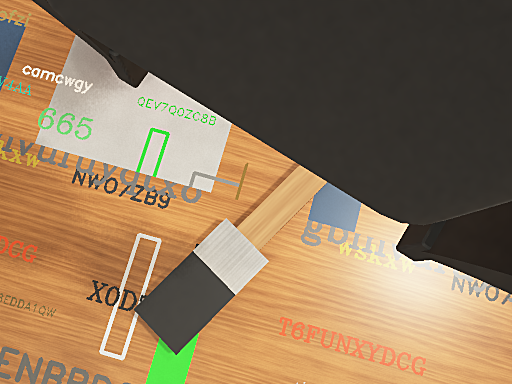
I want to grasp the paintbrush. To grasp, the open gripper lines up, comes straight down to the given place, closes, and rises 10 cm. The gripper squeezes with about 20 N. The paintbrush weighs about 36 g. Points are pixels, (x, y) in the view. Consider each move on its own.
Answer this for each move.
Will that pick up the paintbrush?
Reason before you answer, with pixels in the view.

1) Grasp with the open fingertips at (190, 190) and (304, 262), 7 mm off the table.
Way in: clear.
The fingers overlap it by 6 mm from their tips.
Width at the pads: 29 mm
Once gripped, the pads press on it about 10° from head-on.
Weight: about 36 g
Center of mass: (256, 231), 3 mm horizontally from the middle of where it's gripped
The pads can hold that.
Answer: Yes

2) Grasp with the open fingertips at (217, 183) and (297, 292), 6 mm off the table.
Way in: clear.
The fingers overlap it by 7 mm from their tips.
Width at the pads: 28 mm
Once gripped, the pads press on it about 10° from head-on.
Weight: about 36 g
Center of mass: (256, 231), 4 mm horizontally from the middle of where it's gripped
The pads can hold that.
Answer: Yes

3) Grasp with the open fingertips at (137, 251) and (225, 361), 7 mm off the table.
Way in: clear.
The fingers overlap it by 5 mm from their tips.
Width at the pads: 34 mm
Once gripped, the pads press on it about 5° from head-on.
Weight: about 36 g
Center of mass: (256, 231), 59 mm horizontally from the middle of where it's gripped
The pads can hold that.
Answer: Yes
